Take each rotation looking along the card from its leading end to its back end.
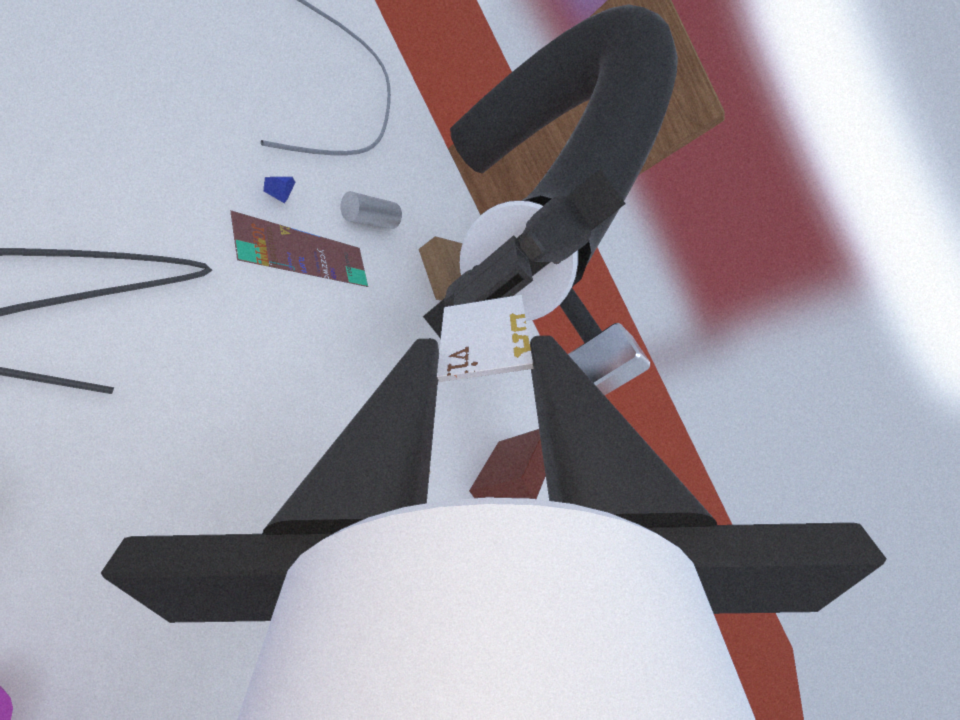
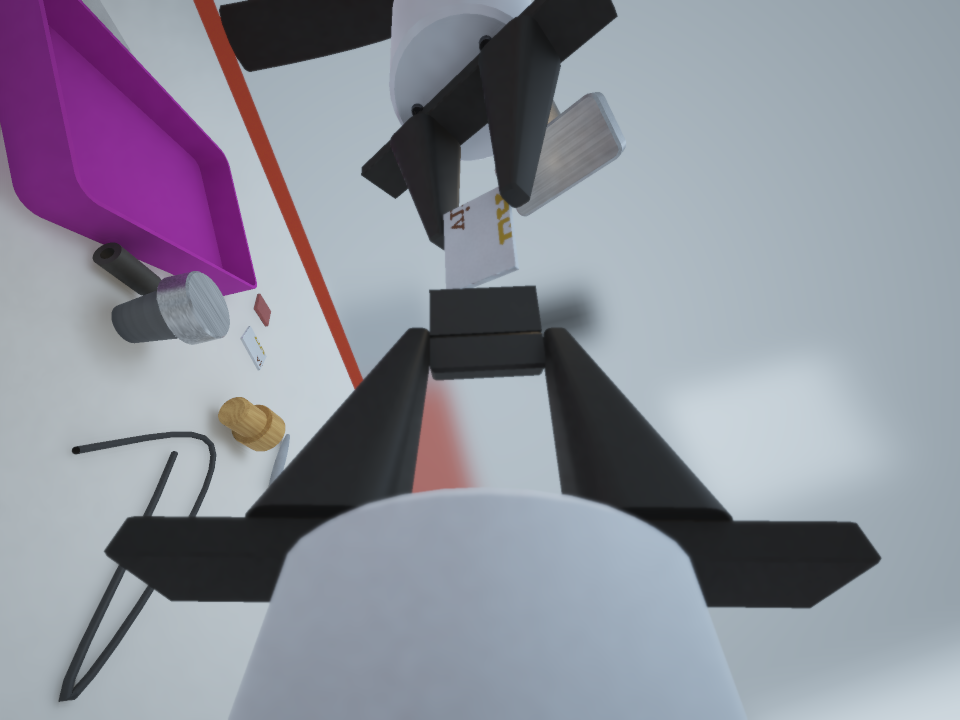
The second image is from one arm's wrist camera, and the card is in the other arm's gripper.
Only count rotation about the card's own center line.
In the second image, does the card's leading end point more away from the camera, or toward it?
Toward

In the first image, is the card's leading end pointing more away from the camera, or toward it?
Away

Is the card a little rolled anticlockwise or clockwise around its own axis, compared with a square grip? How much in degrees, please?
Clockwise, 9.0 degrees

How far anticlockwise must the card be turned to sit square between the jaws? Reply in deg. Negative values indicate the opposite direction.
9.0
